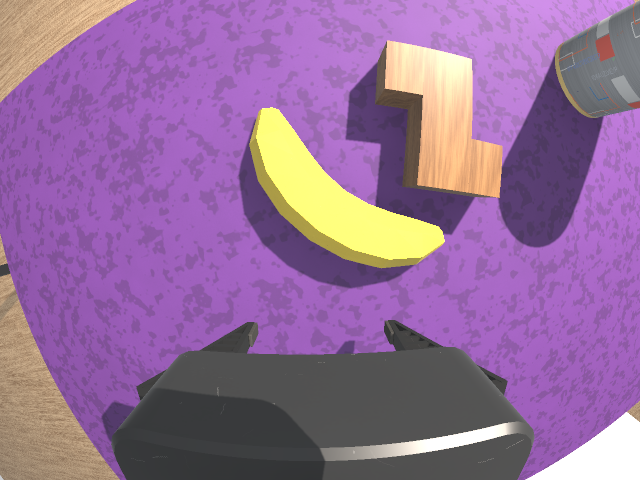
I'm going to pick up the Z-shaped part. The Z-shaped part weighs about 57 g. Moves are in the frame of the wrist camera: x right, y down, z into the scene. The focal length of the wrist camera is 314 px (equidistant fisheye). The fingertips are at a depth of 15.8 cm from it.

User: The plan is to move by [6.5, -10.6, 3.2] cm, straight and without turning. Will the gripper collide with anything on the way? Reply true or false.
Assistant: true

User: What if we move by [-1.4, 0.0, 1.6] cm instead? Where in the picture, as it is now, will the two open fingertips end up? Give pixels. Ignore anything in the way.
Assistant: [240, 319] and [354, 319]
